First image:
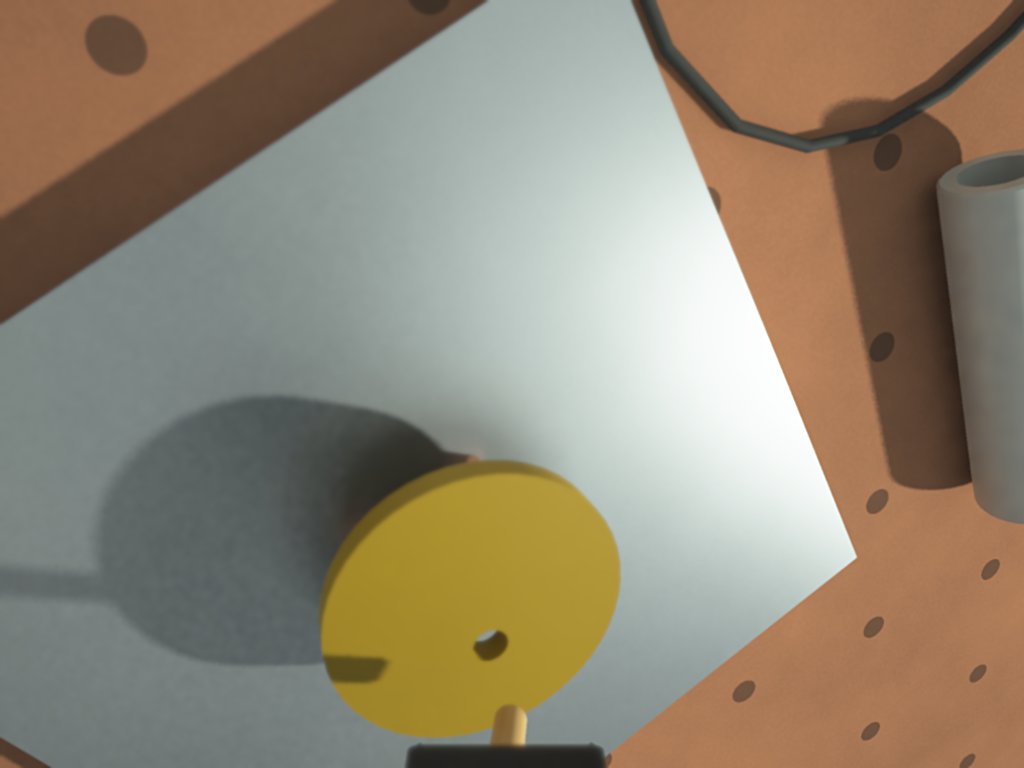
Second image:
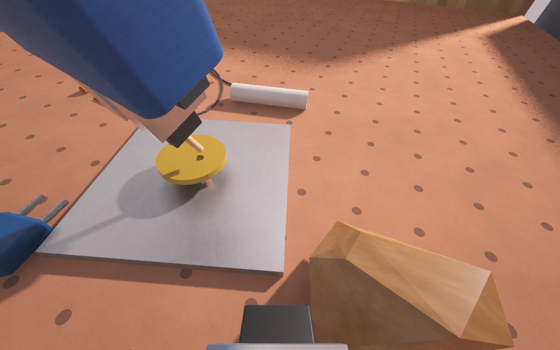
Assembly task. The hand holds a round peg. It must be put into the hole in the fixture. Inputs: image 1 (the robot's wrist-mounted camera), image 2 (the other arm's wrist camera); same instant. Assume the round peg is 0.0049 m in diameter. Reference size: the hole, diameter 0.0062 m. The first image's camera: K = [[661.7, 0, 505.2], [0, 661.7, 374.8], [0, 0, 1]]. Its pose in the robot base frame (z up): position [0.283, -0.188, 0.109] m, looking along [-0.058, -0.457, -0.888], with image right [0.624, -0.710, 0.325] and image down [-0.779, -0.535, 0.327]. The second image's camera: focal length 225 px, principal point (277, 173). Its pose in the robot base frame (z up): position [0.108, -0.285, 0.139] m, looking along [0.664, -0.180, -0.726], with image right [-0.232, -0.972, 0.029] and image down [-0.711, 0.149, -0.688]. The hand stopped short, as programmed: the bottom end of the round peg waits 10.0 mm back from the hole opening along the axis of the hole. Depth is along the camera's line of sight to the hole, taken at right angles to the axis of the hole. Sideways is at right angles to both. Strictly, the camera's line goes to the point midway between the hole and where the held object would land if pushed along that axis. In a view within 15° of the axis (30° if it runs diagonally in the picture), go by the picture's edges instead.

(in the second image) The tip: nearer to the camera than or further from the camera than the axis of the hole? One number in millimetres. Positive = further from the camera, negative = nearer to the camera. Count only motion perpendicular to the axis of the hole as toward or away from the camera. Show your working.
The second image: tip at (201, 150), hole at (199, 157)
The first image: tip at (510, 716), hole at (490, 645)
Let g be the gap along the axis, d the offset away from the second image's camera, and s the offset to the right in the second image
s ≈ 2.7 mm
In the second image it looks 4.7 mm out along the axis: 0.76 g + 0.65 d - 0.01 s = 4.7
In the first image it looks 10.6 mm out along the axis: 0.71 g - 0.46 d + 0.54 s = 10.6
Solving: g = 10.0 mm, d = -4.4 mm
=> -4.4

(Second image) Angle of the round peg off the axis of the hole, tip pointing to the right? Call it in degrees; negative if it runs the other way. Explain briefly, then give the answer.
Tip at (201, 150)
10 mm back along its center line: (191, 141)
If it were straight, that would be at (198, 138)
The difference has a component of 7.4 px to the left
At about 1.58 px/mm, that's 7.4 / 1.58 = 4.7 mm
Its rear end leans asin(4.7 / 10) = 28° that way, so its tip points to the right
=> 28

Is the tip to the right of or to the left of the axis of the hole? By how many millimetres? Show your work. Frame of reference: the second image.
Tip at (201, 150), hole at (199, 157)
Gap along the axis ≈ 10.0 mm
Pushed straight in, it lands at (204, 160)
Its miss has a component of 3.9 px to the right
Scale that way ≈ 1.42 px/mm
Offset = 3.9 / 1.42 = 2.7 mm
=> 2.7 mm right

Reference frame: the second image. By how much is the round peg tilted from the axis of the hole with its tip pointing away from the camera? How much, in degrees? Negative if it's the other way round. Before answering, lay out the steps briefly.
Tip at (201, 150)
10 mm back along its center line: (191, 141)
If it were straight, that would be at (198, 138)
The difference has a component of 0.1 px nearer to the camera
At about 0.91 px/mm, that's 0.1 / 0.91 = 0.1 mm
Its rear end leans asin(0.1 / 10) = 1° that way, so its tip points further from the camera
=> 1
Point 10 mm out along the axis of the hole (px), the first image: (510, 691)
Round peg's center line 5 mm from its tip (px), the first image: (508, 737)
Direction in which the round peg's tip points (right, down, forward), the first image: [0.09, -0.11, 0.99]
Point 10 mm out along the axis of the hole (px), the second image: (196, 147)
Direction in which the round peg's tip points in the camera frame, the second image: [0.40, 0.48, 0.78]
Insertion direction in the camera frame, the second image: [-0.03, 0.69, 0.73]
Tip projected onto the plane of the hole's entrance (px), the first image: (491, 670)
